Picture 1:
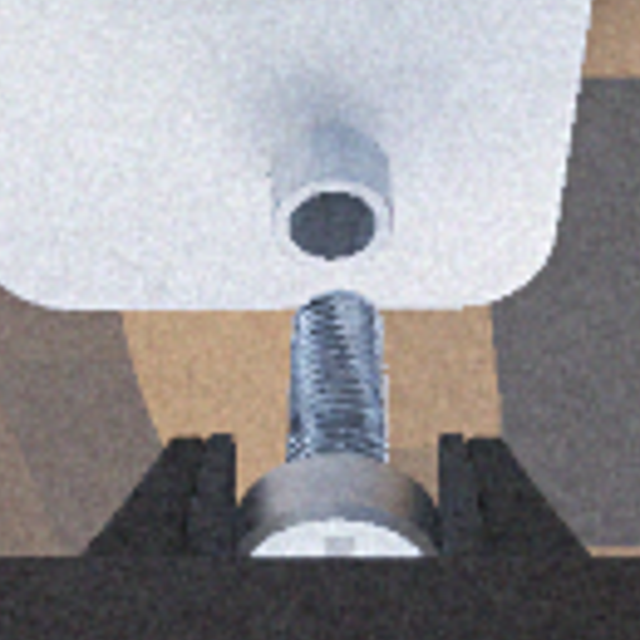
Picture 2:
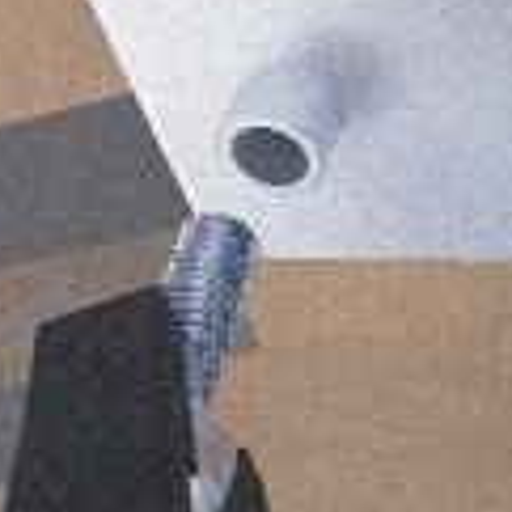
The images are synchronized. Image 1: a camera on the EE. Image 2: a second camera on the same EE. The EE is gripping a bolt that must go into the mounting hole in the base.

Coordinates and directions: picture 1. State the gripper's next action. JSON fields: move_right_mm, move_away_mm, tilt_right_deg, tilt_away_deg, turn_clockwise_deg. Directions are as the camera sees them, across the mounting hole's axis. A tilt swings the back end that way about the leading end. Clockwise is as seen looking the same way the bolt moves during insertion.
{"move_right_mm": 0.0, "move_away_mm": -1.3, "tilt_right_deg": 2, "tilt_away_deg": 5, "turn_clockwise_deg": 0}
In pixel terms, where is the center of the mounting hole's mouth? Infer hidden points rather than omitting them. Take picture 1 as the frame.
x=332, y=226
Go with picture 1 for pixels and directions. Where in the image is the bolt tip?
x=337, y=322
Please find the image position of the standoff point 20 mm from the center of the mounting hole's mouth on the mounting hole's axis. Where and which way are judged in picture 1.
x=339, y=350
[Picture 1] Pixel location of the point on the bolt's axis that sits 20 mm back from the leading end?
x=337, y=453
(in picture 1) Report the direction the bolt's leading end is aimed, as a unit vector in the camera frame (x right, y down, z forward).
[0.00, -0.59, 0.81]
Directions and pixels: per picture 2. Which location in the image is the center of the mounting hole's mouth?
x=268, y=157
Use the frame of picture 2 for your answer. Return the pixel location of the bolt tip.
x=223, y=239
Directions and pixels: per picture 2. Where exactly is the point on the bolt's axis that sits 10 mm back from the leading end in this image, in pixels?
x=200, y=298
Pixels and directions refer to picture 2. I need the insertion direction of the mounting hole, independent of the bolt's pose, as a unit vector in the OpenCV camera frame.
[0.40, -0.66, 0.63]
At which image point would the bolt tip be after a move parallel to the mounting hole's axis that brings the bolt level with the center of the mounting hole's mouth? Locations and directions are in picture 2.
x=259, y=157
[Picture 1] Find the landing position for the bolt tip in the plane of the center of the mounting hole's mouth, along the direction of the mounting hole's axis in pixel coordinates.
x=333, y=235
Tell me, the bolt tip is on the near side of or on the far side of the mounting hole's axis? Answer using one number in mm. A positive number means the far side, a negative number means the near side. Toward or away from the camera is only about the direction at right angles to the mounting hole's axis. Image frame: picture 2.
0.8
